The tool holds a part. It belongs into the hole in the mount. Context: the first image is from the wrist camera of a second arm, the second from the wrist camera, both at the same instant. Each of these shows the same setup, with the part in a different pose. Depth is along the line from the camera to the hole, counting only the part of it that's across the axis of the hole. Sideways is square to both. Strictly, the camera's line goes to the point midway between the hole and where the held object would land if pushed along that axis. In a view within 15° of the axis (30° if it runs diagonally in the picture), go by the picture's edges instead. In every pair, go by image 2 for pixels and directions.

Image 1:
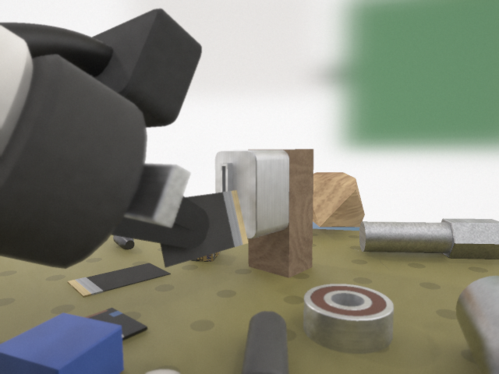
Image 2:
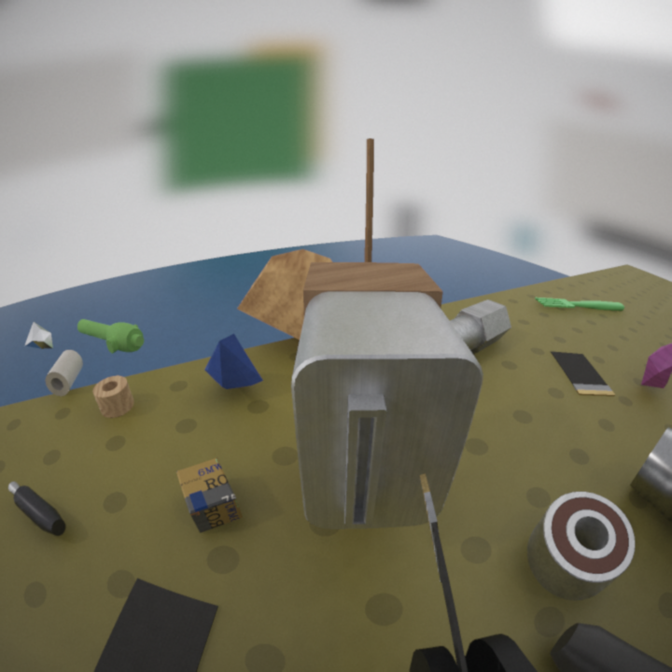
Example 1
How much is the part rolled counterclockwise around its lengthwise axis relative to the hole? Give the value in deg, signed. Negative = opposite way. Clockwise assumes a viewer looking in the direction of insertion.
16

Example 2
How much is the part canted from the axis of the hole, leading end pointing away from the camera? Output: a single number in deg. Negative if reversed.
0

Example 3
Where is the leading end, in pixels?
(429,515)

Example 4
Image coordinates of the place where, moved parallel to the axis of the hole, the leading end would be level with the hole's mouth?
(428,510)

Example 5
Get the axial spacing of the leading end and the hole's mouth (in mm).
1.2

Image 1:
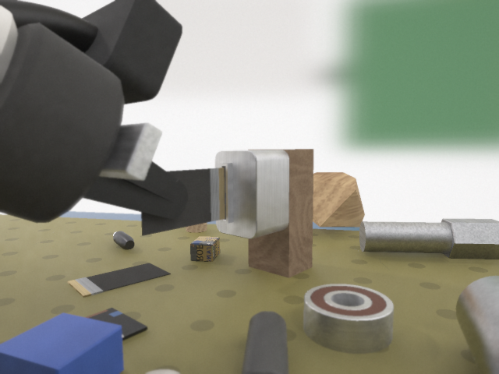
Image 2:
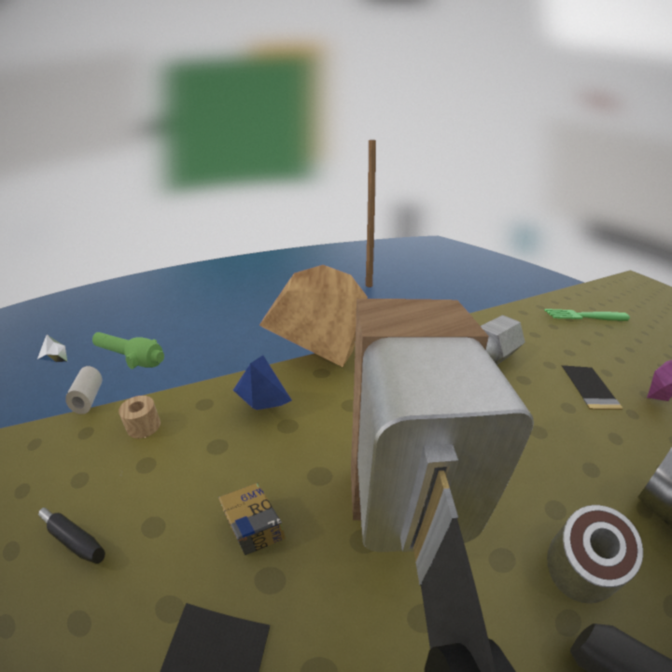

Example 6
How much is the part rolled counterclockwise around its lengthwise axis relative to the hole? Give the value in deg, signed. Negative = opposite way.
0

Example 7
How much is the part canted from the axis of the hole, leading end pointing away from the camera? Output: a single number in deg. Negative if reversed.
0

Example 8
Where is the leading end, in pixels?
(427,515)

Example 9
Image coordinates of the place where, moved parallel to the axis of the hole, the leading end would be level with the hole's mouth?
(426,514)

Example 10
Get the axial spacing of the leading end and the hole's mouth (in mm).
0.2

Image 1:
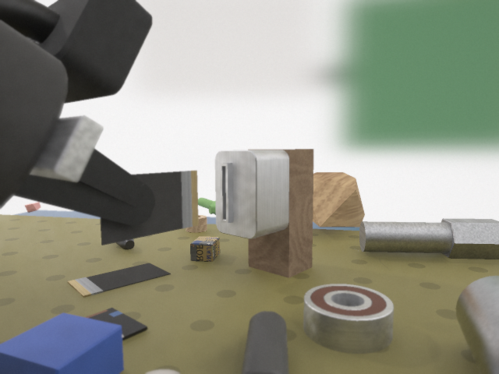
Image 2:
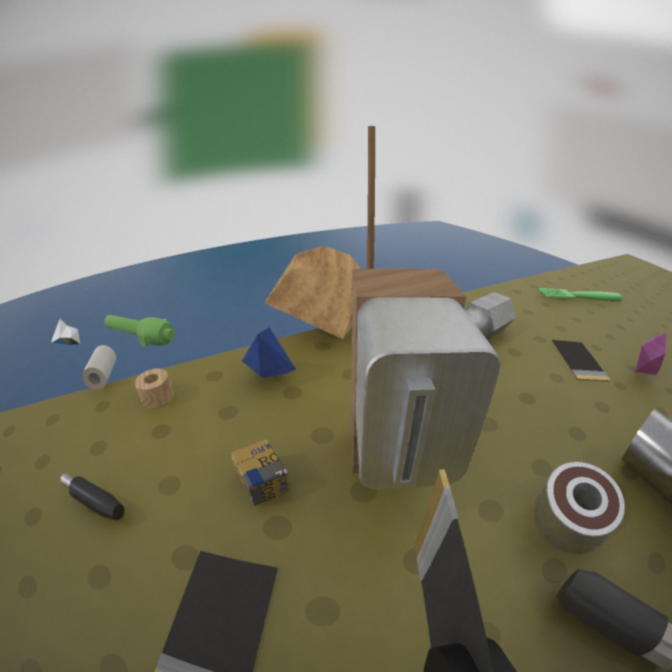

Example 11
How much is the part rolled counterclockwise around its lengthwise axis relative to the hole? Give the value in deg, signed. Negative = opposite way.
0

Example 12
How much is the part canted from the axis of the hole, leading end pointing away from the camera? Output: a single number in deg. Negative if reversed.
0

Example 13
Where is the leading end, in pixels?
(427,512)

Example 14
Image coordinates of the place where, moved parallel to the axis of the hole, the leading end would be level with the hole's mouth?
(412,445)

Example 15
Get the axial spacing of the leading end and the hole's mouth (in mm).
18.8

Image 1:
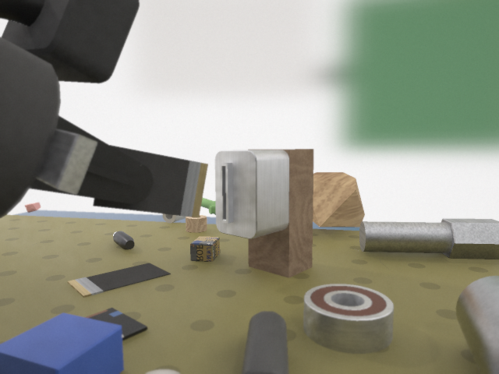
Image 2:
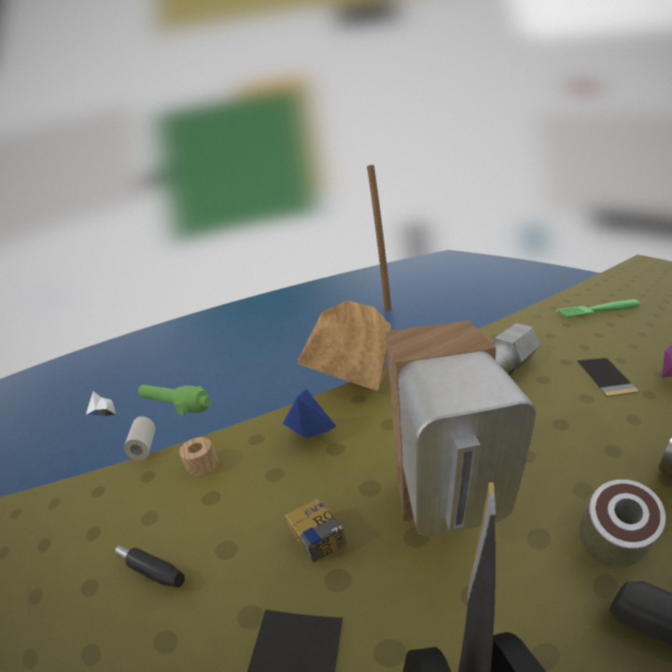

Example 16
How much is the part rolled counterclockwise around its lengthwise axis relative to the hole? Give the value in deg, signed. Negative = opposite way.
-2

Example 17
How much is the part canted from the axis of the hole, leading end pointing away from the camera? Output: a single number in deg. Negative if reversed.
17

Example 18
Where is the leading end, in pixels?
(481,532)

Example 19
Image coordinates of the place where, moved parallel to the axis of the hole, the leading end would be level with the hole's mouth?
(464,486)

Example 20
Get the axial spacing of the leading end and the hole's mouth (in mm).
14.6

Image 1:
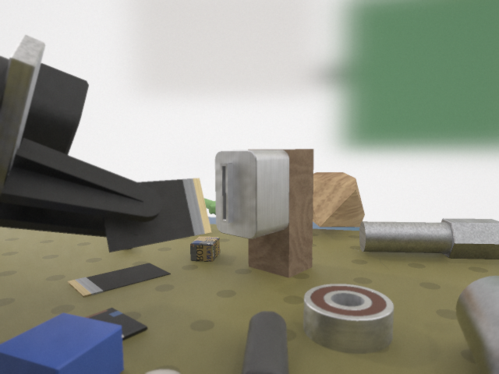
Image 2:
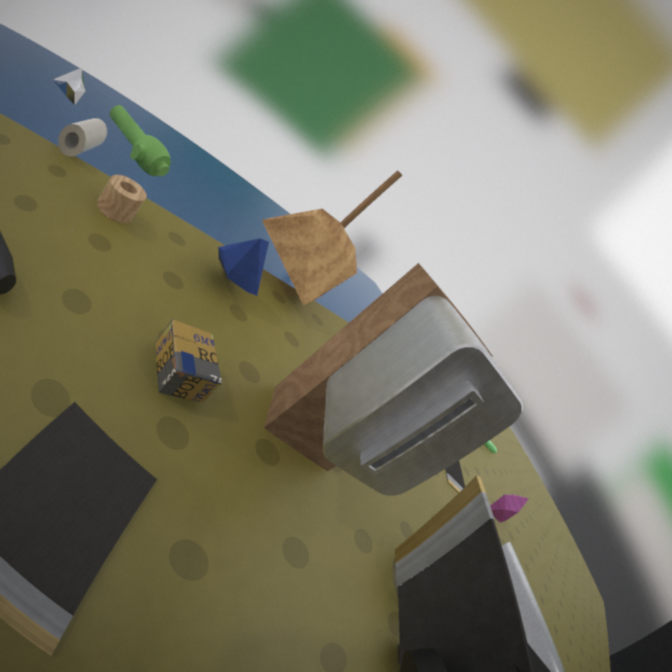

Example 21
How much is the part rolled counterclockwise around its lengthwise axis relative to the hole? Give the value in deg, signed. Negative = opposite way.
19

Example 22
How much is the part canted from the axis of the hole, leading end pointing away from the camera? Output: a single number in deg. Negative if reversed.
4

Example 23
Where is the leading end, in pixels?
(433,518)

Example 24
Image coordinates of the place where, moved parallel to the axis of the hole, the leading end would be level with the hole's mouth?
(420,455)

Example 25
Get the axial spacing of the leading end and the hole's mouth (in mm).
18.0
